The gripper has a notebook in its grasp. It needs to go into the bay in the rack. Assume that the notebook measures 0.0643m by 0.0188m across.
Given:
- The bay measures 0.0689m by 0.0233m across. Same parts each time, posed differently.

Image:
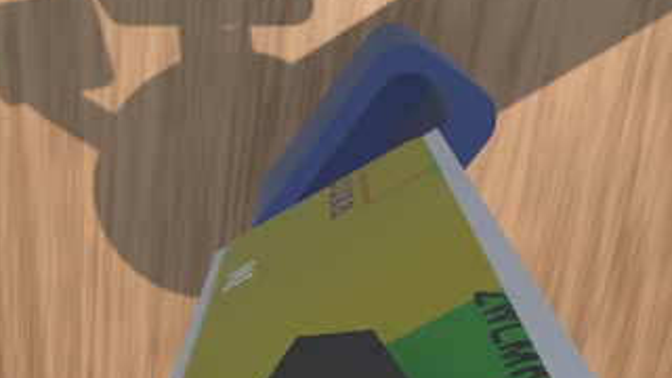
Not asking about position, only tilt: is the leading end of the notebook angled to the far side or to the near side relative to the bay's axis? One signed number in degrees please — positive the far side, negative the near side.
3
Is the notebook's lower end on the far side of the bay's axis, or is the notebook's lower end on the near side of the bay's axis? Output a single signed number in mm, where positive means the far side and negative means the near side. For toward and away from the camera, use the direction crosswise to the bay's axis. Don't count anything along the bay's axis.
-5.2
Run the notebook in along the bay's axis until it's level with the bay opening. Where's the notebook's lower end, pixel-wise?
(335, 157)
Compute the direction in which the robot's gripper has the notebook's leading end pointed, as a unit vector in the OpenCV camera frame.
[0.01, -0.27, 0.96]

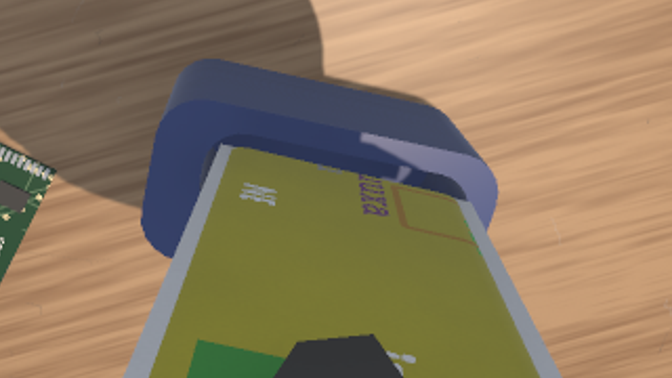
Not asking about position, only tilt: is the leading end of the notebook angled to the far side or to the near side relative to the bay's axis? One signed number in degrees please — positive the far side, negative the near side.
3
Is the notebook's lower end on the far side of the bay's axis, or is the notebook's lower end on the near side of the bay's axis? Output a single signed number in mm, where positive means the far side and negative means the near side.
-0.1
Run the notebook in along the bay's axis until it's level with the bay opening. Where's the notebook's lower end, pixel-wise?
(335, 197)
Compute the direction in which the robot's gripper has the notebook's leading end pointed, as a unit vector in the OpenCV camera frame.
[0.00, -0.32, 0.95]

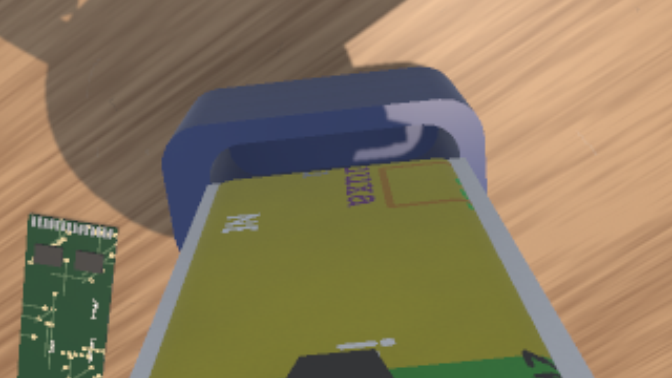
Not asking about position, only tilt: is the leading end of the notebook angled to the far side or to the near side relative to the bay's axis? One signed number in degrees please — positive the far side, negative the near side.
0
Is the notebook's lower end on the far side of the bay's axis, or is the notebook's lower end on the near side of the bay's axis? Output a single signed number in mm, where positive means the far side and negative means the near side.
0.0
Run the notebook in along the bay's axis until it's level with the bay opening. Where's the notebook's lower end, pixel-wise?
(335, 174)
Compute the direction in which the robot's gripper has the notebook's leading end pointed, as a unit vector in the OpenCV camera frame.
[0.00, -0.32, 0.95]
